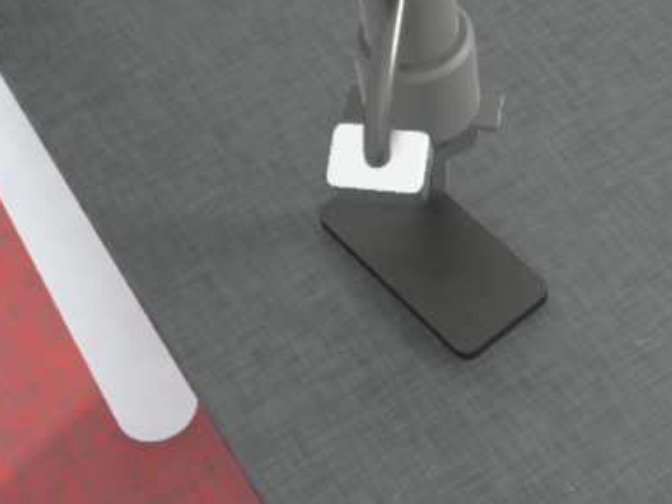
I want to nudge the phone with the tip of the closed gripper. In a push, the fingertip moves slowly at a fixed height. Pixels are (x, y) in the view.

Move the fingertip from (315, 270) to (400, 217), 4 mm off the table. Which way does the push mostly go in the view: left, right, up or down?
right

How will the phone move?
It slides, and turns clockwise by about 25° (seen from above).
